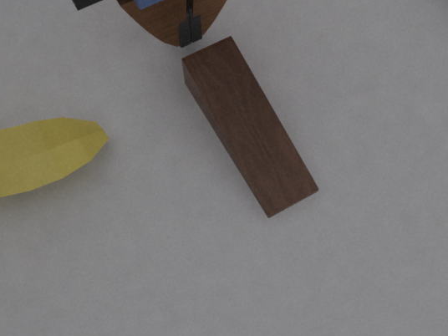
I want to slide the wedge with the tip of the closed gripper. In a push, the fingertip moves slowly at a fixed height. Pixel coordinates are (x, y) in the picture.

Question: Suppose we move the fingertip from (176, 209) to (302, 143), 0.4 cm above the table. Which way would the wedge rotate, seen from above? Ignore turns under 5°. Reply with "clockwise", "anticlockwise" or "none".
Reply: anticlockwise
